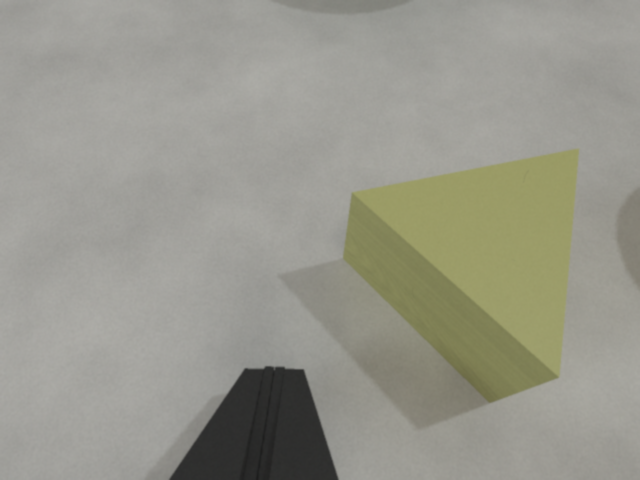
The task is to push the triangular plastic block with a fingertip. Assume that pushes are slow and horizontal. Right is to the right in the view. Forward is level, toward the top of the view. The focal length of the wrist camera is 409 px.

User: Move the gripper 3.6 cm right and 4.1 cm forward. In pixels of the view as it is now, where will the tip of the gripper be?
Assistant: [401, 243]

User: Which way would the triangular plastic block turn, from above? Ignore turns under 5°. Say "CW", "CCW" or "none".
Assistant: CW
